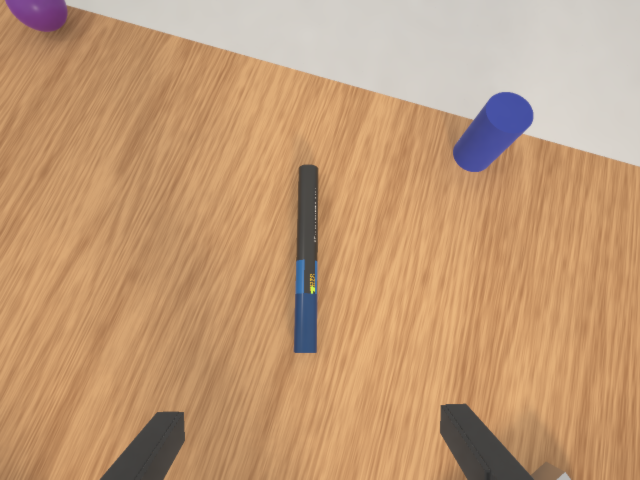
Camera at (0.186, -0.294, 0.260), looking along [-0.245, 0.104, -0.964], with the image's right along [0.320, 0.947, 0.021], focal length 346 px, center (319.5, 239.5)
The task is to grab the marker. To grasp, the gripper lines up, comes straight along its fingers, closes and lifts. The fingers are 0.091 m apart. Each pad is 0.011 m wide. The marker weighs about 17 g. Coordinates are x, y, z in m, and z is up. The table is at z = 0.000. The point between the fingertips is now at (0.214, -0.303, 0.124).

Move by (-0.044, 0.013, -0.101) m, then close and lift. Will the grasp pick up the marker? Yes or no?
No

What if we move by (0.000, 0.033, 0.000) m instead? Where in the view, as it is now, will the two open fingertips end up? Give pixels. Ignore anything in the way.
(273, 393) and (520, 387)

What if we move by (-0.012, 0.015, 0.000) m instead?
(216, 376) and (462, 370)
